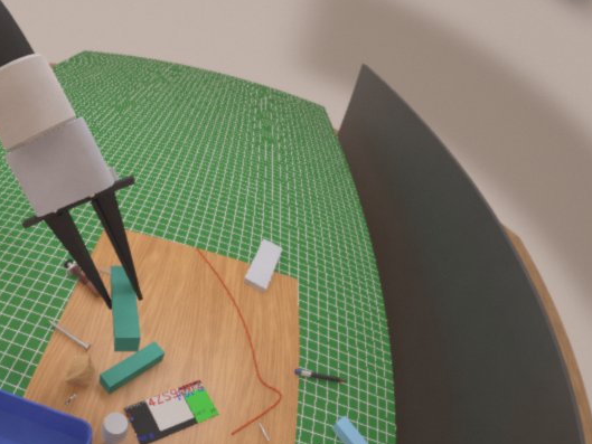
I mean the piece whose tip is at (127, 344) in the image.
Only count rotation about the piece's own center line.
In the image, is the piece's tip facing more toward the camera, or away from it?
Toward
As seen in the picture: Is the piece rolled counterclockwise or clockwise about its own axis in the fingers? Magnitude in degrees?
Clockwise, 26°
